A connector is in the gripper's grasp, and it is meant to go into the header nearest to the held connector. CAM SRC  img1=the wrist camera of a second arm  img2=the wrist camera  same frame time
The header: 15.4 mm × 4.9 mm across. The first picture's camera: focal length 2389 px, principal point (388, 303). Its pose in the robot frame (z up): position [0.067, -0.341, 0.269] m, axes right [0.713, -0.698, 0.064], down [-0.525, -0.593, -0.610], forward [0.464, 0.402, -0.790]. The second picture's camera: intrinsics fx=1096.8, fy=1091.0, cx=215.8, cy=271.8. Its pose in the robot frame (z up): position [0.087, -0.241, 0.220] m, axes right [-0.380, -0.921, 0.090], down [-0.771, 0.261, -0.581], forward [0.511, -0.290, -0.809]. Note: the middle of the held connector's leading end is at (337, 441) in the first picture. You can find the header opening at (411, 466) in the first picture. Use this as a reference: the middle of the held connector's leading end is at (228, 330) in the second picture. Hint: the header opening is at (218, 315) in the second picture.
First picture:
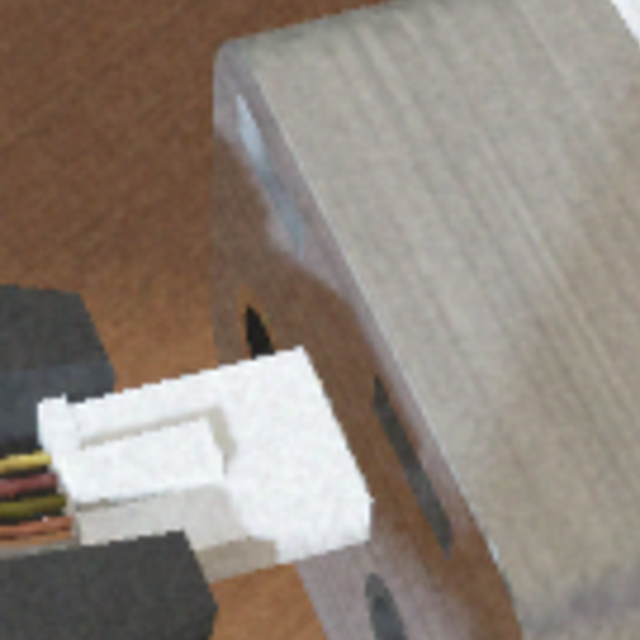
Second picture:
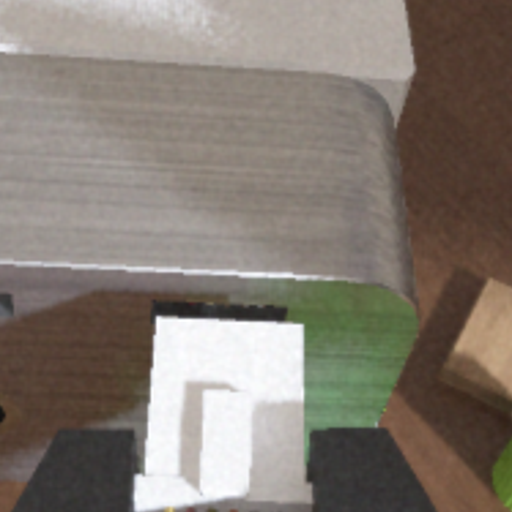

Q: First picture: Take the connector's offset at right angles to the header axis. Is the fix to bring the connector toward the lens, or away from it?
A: Away from the lens, 6.2 mm.
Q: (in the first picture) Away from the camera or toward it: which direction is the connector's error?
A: Toward the camera.
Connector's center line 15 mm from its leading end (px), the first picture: (141, 492)
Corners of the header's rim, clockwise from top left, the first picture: (376, 371), (453, 529), (448, 564), (372, 407)
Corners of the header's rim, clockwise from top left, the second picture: (151, 300), (288, 306), (282, 329), (150, 323)
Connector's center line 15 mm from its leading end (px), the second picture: (224, 459)
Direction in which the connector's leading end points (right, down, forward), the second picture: [0.03, -0.80, 0.59]
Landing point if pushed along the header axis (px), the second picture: (227, 279)
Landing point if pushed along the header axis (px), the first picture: (420, 417)
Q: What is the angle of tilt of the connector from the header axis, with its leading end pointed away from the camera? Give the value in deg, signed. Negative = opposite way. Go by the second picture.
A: 1
